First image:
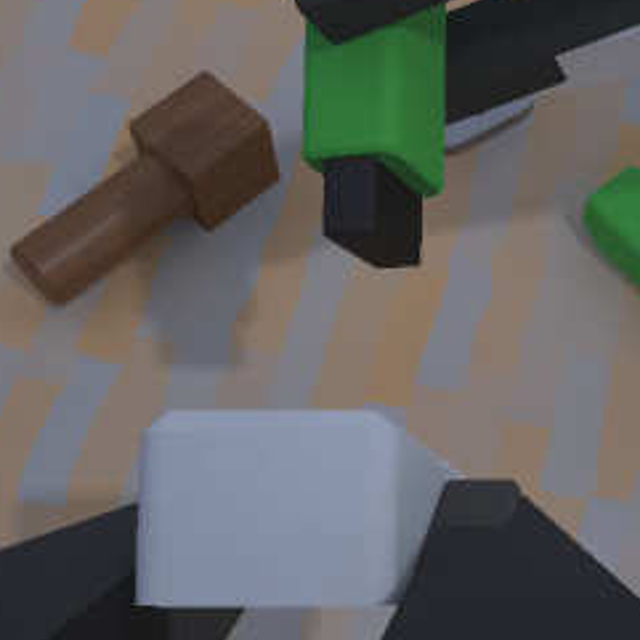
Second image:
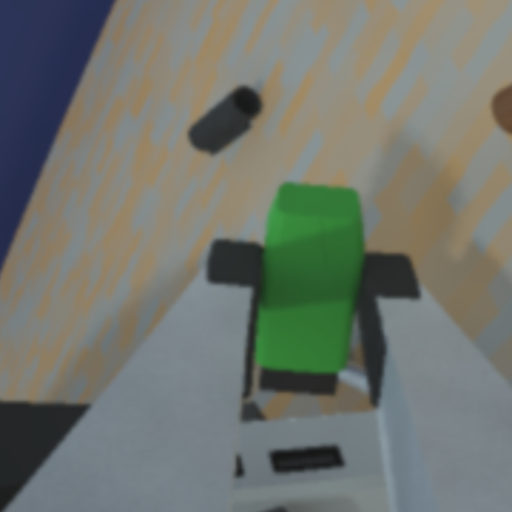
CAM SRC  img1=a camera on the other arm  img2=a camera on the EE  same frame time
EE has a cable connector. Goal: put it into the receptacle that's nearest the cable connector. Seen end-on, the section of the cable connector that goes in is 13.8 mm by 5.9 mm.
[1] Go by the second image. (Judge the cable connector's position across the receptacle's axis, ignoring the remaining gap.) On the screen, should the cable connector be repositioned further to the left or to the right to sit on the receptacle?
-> It should be repositioned further to the right.

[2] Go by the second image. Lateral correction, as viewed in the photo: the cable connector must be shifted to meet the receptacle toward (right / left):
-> Right

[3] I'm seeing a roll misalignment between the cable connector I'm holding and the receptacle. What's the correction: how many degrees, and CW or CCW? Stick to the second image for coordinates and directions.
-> 13.1° CCW

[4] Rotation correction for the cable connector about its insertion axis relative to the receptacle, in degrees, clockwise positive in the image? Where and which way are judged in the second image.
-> -13.1

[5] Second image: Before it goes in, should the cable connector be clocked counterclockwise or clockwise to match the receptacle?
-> counterclockwise

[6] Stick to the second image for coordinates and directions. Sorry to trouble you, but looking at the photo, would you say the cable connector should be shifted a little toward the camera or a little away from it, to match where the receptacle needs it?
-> away
